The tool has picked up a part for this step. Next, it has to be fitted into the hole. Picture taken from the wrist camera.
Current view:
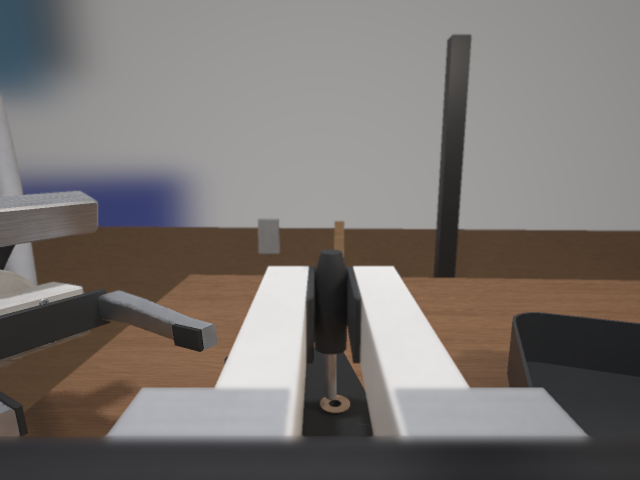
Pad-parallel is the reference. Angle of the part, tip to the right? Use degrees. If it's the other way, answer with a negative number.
0
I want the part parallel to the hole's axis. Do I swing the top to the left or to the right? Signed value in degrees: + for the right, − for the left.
0
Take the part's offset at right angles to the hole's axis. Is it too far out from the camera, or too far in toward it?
Too far in toward the camera, 1.7 mm.
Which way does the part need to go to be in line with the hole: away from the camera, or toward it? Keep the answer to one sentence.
It needs to go away from the camera.
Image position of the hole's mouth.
(335, 403)
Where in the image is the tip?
(330, 397)
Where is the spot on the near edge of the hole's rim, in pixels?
(335, 407)
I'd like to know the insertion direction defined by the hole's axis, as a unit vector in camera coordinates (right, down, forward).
[0.00, 0.98, 0.21]
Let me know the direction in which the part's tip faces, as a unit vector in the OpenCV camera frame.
[0.00, 0.98, 0.19]
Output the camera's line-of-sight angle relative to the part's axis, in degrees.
58 deg
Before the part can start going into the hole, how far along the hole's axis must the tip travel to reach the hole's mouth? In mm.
3.3 mm
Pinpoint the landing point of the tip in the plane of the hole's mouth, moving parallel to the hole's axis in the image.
(330, 406)
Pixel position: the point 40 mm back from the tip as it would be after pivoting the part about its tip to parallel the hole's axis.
(331, 282)
